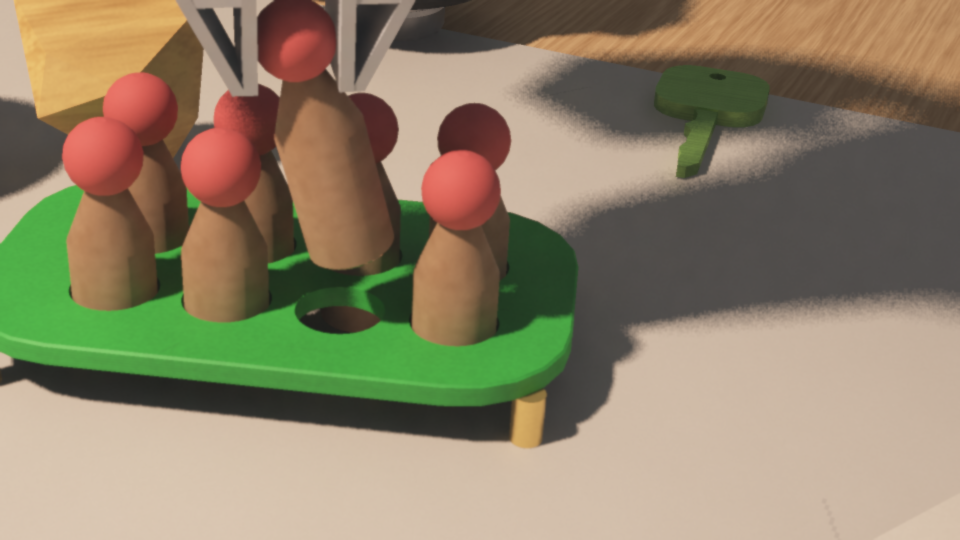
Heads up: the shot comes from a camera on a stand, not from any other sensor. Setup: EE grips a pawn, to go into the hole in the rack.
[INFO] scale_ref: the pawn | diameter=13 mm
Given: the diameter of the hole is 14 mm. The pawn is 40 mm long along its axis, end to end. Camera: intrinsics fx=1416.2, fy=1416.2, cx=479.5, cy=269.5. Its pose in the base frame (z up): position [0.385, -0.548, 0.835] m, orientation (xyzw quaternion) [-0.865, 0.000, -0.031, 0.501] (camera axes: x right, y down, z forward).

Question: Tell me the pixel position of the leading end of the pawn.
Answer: (352, 246)
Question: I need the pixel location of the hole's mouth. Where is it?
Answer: (339, 310)
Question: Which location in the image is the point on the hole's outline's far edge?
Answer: (340, 287)
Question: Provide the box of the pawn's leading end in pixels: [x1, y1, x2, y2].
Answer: [313, 225, 391, 269]
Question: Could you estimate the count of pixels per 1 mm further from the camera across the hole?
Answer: 3.4
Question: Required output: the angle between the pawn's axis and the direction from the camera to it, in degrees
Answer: 59
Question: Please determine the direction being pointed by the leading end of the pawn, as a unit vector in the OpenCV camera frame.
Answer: [0.18, 0.82, 0.54]
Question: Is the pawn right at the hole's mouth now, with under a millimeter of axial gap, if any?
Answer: No
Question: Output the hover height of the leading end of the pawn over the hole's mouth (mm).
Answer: 11.9
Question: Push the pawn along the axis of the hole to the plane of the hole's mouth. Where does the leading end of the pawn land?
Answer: (351, 314)
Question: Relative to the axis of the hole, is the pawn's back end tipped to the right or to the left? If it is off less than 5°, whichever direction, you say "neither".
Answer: Left
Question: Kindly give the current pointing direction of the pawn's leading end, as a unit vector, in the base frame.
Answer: [0.24, 0.05, -0.97]
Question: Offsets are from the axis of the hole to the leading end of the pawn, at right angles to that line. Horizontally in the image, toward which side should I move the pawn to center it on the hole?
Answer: The left.
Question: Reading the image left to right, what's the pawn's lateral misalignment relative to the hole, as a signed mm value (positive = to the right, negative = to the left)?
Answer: +1.8 mm
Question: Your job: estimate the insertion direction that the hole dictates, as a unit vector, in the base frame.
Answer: [0.00, 0.00, -1.00]
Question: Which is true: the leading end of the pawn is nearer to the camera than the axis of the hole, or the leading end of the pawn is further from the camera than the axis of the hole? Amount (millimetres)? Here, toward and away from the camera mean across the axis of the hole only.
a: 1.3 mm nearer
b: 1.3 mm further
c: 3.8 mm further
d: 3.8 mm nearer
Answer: a
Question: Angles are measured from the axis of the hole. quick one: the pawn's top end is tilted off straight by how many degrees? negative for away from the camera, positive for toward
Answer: +2°
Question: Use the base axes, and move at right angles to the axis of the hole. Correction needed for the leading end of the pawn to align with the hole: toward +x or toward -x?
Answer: -x
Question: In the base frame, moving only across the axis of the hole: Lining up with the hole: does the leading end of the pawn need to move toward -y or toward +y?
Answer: +y
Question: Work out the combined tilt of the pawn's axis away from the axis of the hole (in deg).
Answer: 14
